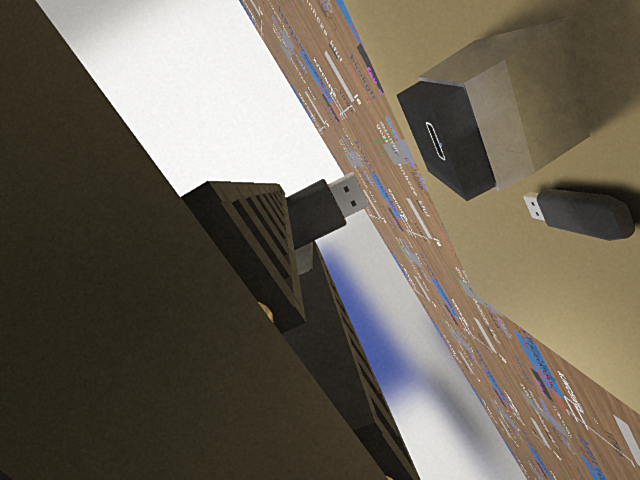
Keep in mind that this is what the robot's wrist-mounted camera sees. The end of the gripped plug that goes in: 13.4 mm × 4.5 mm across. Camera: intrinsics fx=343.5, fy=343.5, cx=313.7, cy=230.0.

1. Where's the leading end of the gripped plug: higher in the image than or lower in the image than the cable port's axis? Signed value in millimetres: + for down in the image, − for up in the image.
+2
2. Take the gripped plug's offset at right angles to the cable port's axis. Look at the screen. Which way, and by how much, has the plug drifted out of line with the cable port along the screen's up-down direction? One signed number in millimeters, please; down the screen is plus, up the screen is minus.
+2 mm
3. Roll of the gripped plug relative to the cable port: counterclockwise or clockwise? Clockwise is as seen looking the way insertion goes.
counterclockwise
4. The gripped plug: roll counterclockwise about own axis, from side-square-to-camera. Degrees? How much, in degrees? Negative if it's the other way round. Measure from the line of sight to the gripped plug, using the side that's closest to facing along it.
-16
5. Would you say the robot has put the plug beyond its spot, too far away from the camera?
No
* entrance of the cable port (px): (435, 141)
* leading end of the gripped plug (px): (361, 188)
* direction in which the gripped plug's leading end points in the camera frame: [0.89, -0.43, -0.16]
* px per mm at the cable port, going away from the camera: 0.7
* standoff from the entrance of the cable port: 32 mm
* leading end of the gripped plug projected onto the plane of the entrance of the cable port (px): (444, 142)
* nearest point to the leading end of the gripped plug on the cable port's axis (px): (358, 184)
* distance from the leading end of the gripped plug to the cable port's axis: 9 mm
